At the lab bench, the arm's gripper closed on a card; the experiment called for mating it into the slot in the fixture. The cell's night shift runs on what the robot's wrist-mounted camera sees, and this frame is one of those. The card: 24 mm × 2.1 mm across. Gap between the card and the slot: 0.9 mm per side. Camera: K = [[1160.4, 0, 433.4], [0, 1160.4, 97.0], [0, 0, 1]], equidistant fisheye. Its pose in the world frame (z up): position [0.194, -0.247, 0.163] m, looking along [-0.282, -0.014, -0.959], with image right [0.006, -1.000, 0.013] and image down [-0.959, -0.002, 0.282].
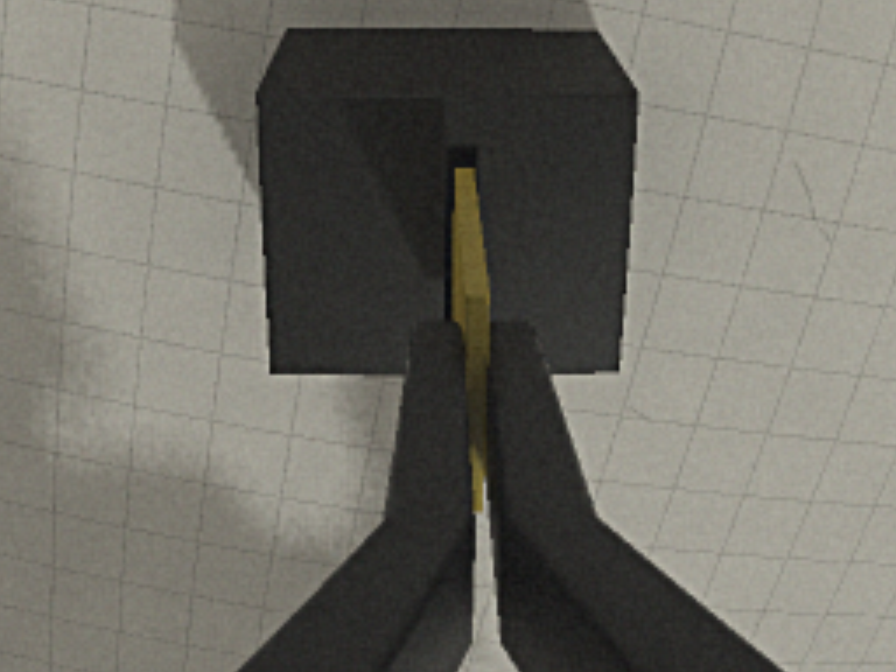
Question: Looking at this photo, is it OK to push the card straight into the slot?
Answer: Yes. It's lined up and straight, so slide it straight in.

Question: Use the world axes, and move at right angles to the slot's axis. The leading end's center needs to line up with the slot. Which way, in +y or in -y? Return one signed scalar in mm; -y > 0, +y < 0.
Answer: 0.0

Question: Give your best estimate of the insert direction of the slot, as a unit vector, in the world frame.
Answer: [0.00, 0.00, -1.00]
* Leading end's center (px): (462, 264)
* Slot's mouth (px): (460, 246)
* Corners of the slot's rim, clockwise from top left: (445, 146), (478, 146), (474, 339), (443, 339)
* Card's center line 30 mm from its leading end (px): (473, 398)
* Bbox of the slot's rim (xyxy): [443, 146, 478, 339]
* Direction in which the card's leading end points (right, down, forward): [-0.01, -0.28, 0.96]
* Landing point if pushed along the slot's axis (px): (460, 242)
